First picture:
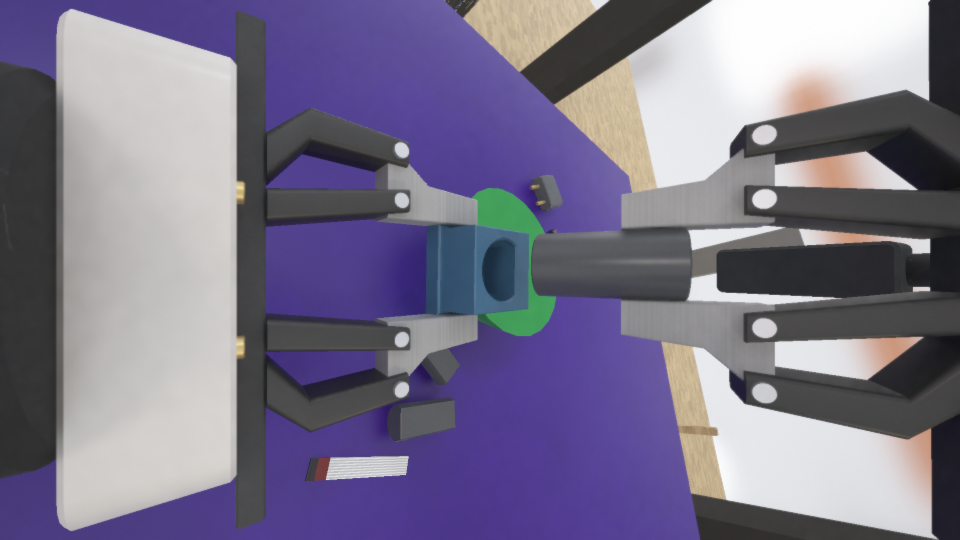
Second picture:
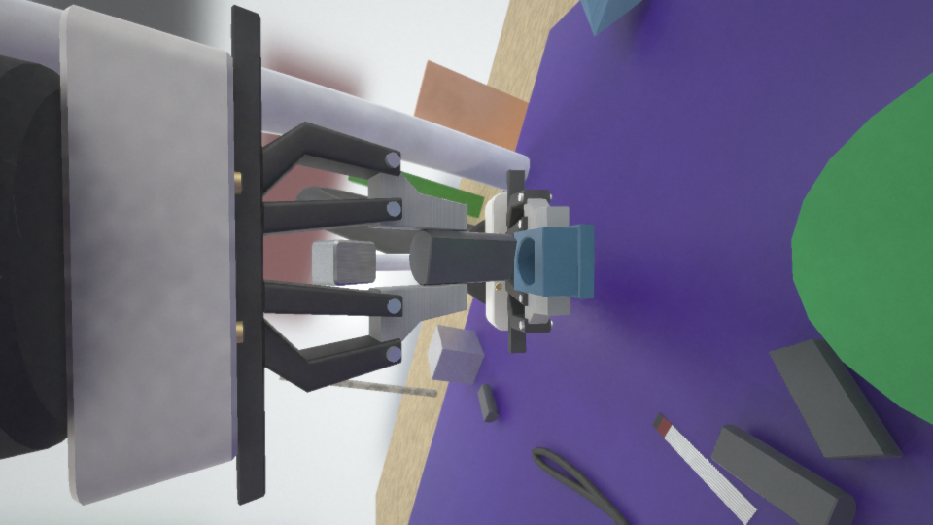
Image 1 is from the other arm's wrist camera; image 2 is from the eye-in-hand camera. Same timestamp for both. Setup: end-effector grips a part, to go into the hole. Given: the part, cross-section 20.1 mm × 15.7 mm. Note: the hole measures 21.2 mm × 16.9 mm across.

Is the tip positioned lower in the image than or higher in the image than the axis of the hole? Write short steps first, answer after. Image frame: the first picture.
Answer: Tip at (538, 264), hole at (504, 270)
Gap along the axis ≈ 11.8 mm
Pushed straight in, it lands at (510, 265)
Its miss has a component of 5.3 px toward the top of the picture
Scale that way ≈ 2.89 px/mm
Offset = 5.3 / 2.89 = 1.8 mm
Final answer: Higher
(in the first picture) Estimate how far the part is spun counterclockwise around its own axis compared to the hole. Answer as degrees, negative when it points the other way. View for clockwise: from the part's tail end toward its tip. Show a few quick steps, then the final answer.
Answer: Across its tip, its midline runs from (536, 293) to (540, 237)
Matched to the hole, that would run from (538, 294) to (539, 235)
So it's rolled about 13° clockwise
Final answer: -13
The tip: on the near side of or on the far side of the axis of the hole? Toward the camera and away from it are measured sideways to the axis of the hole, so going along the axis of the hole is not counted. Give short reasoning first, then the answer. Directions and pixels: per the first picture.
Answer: The first picture: tip at (538, 264), hole at (504, 270)
The second picture: tip at (505, 257), hole at (527, 261)
Let g be the gap along the axis, d the offset away from the first picture's camera, and s the offset downward in the first picture
s ≈ -1.8 mm
In the first picture it looks 11.0 mm out along the axis: 0.76 g + 0.64 d + 0.01 s = 11.0
In the second picture it looks 9.1 mm out along the axis: 0.89 g - 0.45 d = 9.1
Solving: g = 11.8 mm, d = 3.2 mm
Final answer: Far side
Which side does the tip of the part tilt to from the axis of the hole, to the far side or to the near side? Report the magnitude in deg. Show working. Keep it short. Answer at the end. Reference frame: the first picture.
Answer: If it were straight, the part would be seen about 56° from end-on
It's seen about 76° from end-on
Its tail end leans 76 - 56 = 20° to the far side, so its tip points to the near side
Final answer: 20° to the near side
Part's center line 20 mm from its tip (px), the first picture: (604, 264)
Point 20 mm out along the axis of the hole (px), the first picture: (555, 270)
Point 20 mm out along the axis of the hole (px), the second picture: (485, 261)
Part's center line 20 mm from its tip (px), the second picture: (468, 257)
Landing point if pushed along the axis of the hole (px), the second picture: (530, 257)
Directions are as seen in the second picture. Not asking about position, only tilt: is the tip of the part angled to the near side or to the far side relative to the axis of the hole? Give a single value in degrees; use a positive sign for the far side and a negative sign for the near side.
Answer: 20
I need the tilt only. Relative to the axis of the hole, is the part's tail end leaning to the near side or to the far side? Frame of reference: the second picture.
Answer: Near side
